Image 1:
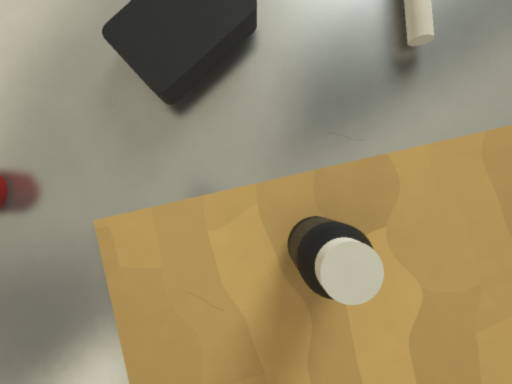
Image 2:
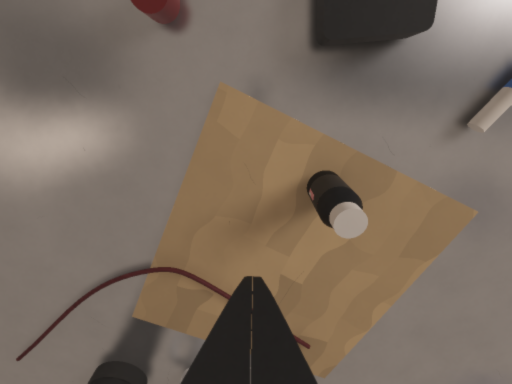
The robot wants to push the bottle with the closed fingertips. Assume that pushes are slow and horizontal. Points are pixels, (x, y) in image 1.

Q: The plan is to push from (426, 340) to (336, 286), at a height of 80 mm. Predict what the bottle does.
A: It starts to tip over.
